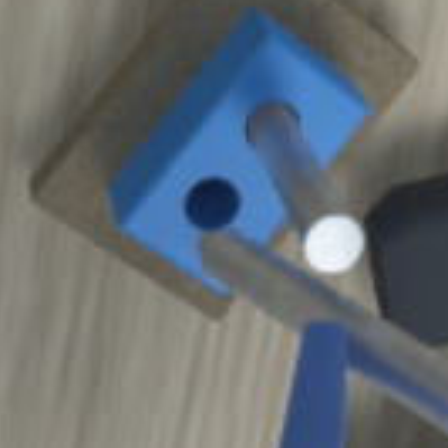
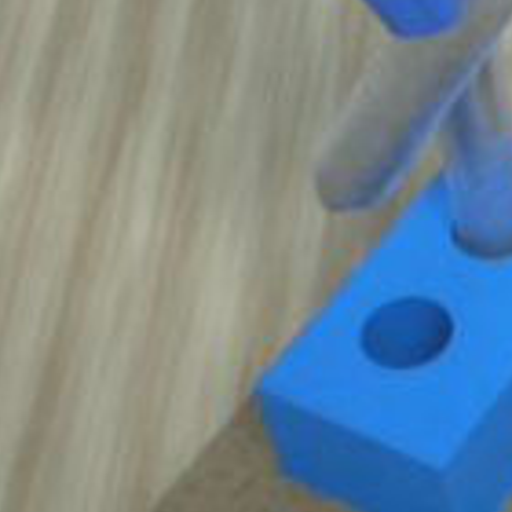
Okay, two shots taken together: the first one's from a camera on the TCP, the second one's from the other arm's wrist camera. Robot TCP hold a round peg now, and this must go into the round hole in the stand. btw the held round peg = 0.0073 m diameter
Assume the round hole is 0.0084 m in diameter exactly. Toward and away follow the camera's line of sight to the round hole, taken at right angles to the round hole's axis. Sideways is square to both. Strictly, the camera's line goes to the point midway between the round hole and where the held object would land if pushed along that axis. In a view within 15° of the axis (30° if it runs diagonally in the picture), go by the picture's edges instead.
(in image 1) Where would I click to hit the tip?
(203, 240)

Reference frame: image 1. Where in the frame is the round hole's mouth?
(212, 204)

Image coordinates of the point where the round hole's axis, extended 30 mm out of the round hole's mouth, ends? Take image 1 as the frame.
(246, 295)

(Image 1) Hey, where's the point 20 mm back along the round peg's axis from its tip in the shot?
(300, 302)

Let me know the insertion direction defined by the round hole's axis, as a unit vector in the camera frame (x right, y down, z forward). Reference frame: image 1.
[-0.26, -0.21, 0.94]

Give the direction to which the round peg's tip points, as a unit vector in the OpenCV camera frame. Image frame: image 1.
[-0.71, -0.25, 0.66]

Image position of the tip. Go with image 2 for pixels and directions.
(331, 201)

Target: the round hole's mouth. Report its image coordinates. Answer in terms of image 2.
(406, 332)

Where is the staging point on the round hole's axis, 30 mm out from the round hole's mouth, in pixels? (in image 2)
(353, 112)

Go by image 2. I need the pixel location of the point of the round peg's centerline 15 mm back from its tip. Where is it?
(401, 100)

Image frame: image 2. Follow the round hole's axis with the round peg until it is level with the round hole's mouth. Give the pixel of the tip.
(363, 320)

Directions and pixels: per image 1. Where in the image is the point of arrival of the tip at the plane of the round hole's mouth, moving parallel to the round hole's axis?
(186, 192)

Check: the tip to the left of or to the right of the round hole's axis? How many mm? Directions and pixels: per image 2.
3.5 mm left

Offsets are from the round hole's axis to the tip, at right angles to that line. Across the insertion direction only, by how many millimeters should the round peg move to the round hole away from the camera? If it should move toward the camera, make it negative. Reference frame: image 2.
-2.7 mm

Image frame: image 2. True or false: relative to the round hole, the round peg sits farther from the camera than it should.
True
